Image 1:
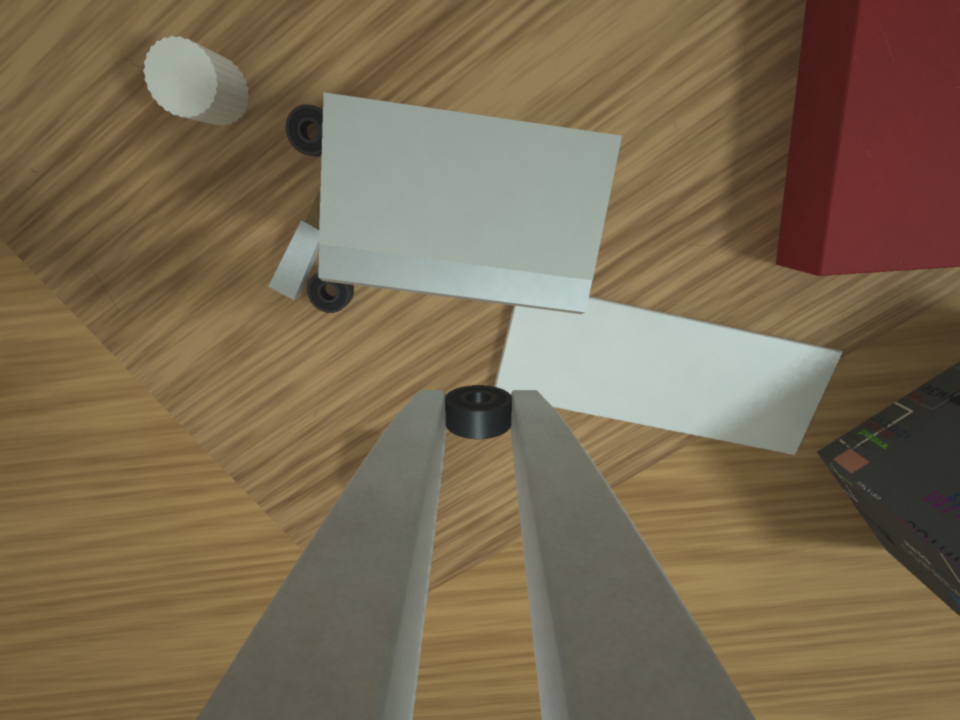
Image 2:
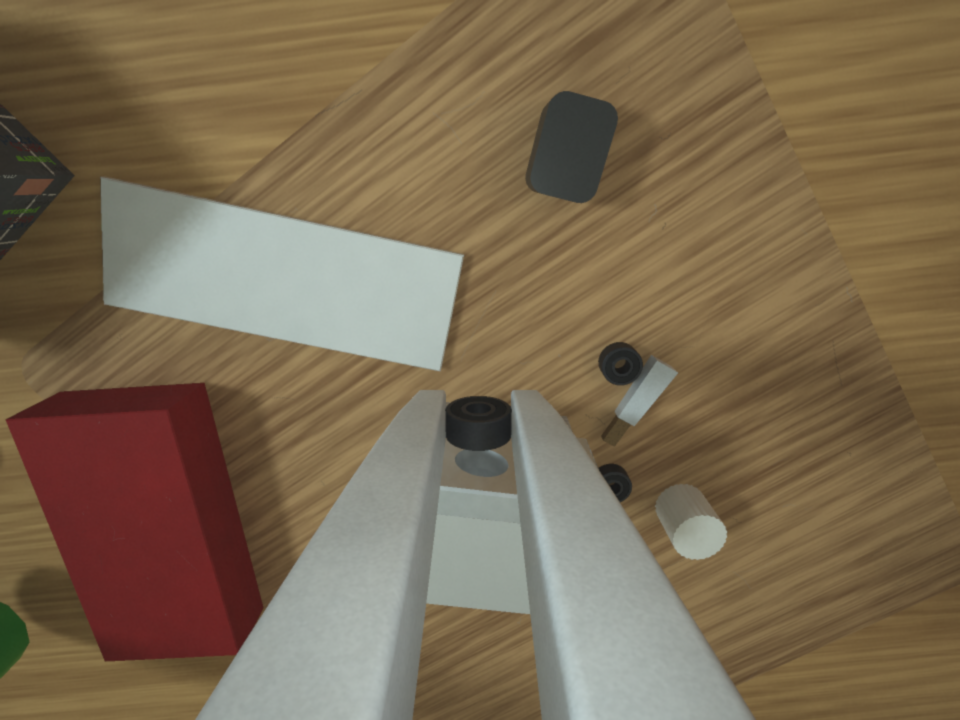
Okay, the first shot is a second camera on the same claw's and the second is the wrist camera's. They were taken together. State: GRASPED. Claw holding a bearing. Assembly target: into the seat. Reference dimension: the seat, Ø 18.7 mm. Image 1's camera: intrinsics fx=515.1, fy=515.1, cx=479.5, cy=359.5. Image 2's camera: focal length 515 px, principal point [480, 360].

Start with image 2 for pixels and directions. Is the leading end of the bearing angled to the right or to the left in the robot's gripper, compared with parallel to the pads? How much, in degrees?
0°
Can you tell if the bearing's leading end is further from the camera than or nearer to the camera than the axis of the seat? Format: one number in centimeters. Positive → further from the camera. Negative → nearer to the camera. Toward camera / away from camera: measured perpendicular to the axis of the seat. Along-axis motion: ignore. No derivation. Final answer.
-2.75
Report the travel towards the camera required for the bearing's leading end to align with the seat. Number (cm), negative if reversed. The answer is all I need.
-2.75
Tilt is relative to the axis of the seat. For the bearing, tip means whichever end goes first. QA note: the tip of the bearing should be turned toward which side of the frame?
Left
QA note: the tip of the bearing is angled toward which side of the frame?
Right
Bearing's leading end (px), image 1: [478, 397]
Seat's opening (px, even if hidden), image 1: [475, 288]
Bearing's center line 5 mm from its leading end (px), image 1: [478, 414]
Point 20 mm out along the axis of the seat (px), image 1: [467, 350]
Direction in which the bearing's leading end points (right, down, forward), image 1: [0.00, -0.95, -0.33]
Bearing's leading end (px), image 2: [478, 434]
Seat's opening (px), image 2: [481, 461]
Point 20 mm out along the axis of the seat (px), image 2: [489, 409]
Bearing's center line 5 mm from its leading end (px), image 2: [478, 418]
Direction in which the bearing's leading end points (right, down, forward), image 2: [0.00, 0.95, 0.33]
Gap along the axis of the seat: 2.44 cm
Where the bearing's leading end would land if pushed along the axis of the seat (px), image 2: [467, 508]
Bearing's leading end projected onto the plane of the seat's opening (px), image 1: [490, 310]
